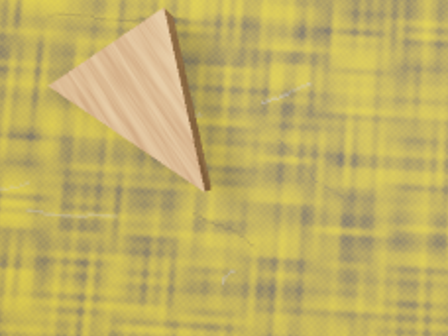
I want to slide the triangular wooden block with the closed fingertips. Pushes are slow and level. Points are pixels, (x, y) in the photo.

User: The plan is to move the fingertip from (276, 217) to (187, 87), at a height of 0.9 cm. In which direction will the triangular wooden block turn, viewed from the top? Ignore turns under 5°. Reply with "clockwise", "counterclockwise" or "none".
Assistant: none
